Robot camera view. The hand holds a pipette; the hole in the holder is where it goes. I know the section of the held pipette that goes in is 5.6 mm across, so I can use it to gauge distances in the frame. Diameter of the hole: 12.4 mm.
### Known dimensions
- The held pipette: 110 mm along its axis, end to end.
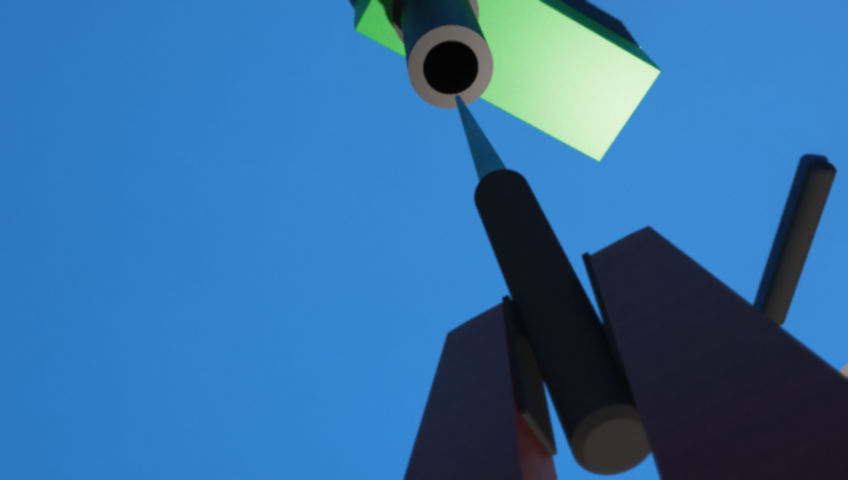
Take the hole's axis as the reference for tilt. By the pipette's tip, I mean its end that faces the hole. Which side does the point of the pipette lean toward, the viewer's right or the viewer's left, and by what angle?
The viewer's left, 3°

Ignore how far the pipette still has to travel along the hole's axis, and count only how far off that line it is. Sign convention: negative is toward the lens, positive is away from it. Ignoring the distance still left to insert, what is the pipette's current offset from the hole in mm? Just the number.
-1
